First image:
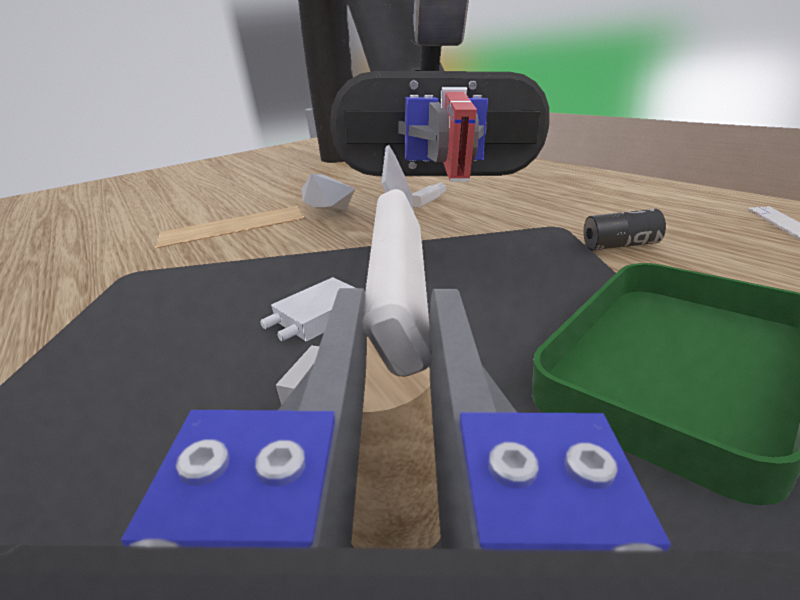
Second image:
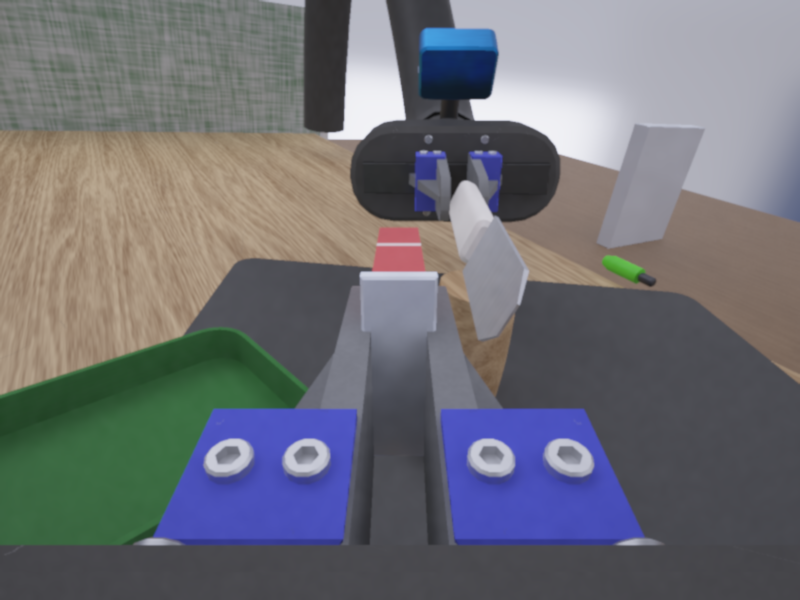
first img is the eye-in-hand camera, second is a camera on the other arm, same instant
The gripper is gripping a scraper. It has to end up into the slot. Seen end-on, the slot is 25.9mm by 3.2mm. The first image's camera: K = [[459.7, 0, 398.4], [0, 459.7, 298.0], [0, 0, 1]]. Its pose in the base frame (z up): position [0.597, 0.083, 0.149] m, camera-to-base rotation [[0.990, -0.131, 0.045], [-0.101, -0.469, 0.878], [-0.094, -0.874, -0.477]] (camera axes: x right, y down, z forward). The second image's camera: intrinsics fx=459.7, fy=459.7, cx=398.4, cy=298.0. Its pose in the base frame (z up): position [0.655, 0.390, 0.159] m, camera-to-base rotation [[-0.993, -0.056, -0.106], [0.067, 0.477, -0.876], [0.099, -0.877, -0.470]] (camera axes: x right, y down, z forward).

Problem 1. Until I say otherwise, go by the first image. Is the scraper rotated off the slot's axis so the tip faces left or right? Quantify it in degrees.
right, 1 degree
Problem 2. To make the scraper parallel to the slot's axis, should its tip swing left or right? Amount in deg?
left, 1 degree
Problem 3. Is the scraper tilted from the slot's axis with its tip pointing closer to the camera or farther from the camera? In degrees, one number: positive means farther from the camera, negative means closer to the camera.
+4
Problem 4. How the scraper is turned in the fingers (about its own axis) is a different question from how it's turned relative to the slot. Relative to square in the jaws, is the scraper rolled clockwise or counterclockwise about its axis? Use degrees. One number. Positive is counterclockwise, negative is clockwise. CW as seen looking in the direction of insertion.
+25
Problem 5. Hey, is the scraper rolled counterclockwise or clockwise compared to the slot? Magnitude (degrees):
counterclockwise, 25 degrees
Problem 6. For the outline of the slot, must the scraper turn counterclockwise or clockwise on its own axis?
clockwise
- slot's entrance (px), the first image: [462, 147]
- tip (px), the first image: [399, 166]
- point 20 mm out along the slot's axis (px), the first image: [470, 161]
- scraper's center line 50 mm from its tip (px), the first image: [399, 204]
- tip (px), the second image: [507, 320]
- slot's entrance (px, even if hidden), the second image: [398, 290]
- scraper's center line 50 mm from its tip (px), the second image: [482, 253]
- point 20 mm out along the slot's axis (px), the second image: [398, 265]
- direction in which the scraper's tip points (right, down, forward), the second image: [-0.04, 0.43, -0.90]
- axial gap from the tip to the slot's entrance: 1 mm
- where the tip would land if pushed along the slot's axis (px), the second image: [508, 321]
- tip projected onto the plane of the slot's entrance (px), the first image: [399, 166]
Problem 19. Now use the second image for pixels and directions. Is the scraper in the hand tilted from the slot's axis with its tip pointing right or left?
left
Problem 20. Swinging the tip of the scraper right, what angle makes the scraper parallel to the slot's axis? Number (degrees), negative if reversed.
+3
